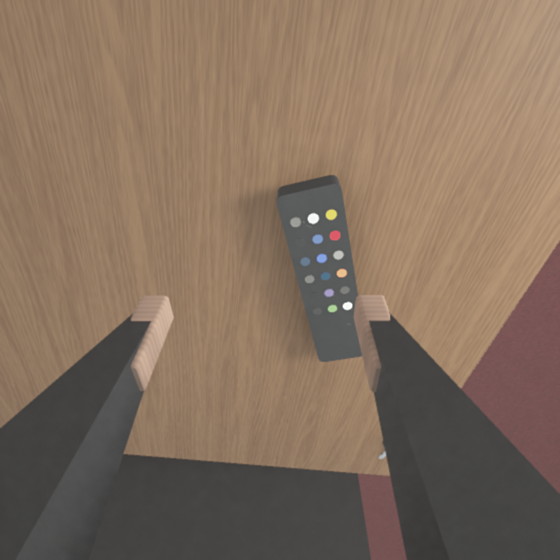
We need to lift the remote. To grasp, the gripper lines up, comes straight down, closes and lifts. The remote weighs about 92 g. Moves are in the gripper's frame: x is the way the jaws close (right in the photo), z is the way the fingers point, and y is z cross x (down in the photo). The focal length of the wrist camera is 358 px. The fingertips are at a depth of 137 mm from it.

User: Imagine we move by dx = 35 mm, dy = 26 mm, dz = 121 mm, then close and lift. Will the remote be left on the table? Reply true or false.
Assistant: false

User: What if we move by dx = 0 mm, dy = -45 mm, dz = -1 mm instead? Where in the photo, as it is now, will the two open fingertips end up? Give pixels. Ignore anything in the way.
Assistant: (142, 197) and (370, 195)

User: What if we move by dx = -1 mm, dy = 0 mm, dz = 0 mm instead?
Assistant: (167, 308) and (350, 307)

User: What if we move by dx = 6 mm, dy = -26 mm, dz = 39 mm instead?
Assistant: (197, 202) and (361, 201)
